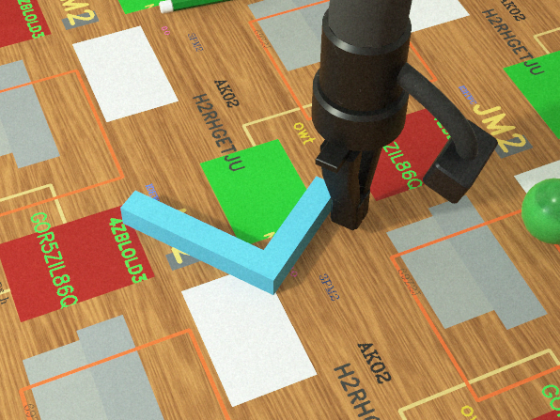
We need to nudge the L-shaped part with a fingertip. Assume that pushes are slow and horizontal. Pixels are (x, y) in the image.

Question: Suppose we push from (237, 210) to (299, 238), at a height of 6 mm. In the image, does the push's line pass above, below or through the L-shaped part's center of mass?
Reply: Above it

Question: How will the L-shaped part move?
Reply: It slides, and turns clockwise by about 5° (seen from above).
